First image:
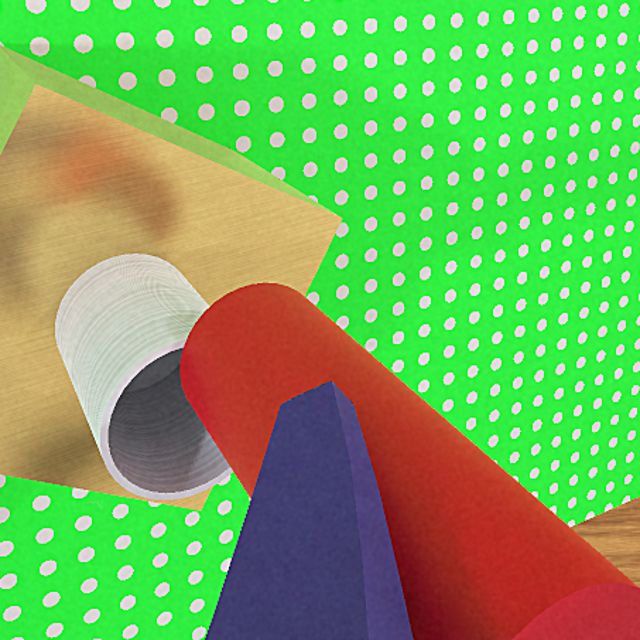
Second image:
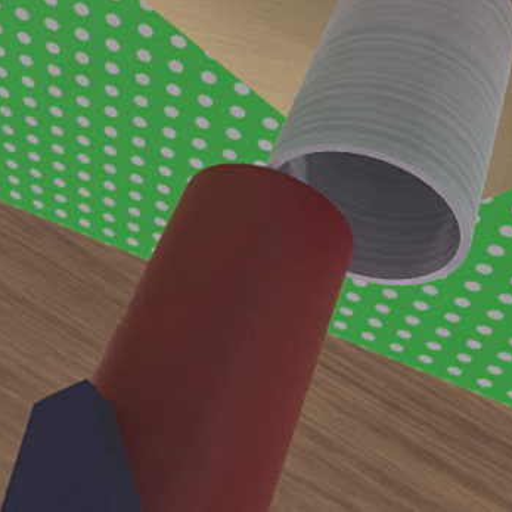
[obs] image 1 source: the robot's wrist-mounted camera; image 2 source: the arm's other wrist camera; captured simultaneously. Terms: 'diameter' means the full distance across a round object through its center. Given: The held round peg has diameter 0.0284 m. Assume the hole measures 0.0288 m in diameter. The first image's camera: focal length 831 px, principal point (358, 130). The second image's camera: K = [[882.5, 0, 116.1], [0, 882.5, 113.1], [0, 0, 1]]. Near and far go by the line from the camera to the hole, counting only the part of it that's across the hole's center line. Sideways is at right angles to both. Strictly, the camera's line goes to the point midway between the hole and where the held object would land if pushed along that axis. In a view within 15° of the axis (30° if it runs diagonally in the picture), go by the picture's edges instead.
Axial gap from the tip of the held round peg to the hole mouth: 0 mm
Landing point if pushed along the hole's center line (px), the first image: (253, 354)
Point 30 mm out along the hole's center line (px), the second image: (300, 394)

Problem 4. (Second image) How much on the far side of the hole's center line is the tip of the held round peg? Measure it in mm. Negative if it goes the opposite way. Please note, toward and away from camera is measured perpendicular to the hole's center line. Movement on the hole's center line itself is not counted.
10
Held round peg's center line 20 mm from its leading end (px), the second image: (223, 326)
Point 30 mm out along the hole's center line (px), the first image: (248, 517)
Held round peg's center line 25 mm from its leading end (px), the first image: (311, 421)

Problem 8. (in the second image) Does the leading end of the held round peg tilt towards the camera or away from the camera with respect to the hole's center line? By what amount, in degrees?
0 deg
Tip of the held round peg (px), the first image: (254, 355)
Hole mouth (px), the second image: (358, 218)
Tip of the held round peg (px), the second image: (265, 223)
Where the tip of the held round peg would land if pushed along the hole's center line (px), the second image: (266, 222)
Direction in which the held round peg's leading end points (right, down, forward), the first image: [-0.48, -0.19, 0.86]
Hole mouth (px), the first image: (188, 419)

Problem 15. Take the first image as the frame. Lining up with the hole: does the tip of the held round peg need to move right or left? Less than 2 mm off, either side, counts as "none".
Left

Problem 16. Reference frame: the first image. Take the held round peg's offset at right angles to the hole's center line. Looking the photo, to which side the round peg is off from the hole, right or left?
Right
